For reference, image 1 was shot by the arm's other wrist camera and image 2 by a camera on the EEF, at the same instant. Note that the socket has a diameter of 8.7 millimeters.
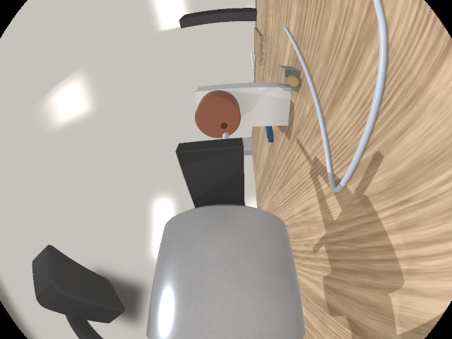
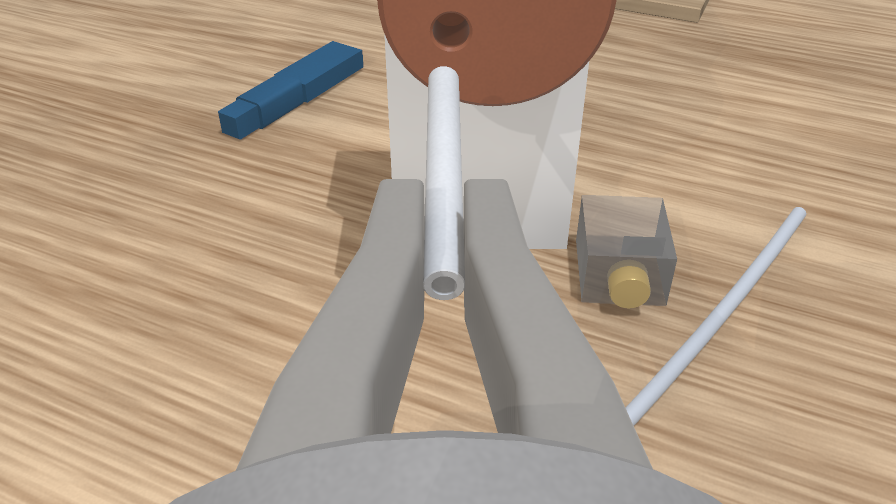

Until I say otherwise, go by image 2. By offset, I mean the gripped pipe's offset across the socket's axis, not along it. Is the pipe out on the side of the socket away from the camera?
Yes
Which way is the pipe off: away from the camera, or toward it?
away
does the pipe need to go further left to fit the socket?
no
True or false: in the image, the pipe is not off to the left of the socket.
False
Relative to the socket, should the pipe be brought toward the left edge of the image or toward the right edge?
It should be brought toward the right edge.
